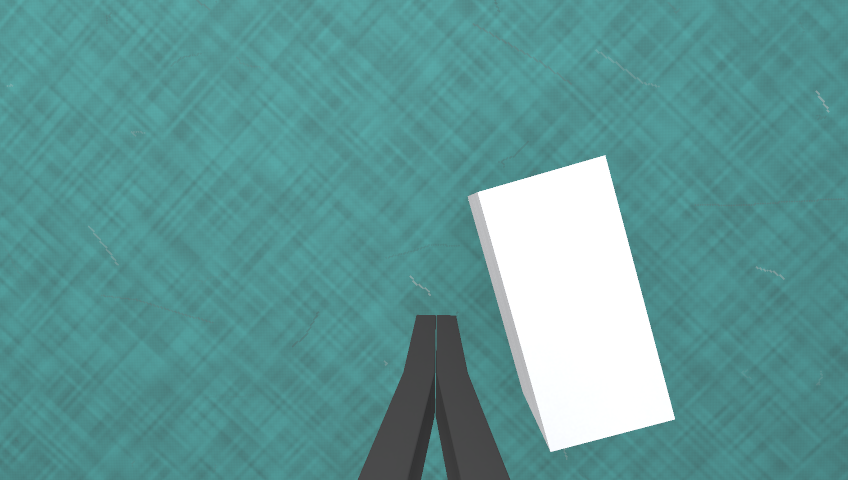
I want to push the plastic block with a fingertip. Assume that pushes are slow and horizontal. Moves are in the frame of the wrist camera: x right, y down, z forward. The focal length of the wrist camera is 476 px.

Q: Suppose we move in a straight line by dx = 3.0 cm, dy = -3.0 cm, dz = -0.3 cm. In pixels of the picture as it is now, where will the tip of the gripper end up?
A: (551, 225)

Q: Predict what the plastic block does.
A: It slides, and turns clockwise by about 30° (seen from above).

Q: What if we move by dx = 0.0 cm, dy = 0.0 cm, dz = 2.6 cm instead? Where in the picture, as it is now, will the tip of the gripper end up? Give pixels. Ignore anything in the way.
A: (434, 320)

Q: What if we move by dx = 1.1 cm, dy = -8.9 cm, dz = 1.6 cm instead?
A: (472, 32)

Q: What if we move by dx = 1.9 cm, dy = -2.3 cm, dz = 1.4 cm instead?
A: (498, 250)

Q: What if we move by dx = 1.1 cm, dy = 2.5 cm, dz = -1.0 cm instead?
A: (482, 444)

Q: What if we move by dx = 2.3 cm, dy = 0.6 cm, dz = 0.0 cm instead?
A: (520, 359)

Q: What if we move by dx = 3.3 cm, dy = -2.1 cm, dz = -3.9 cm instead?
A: (618, 267)
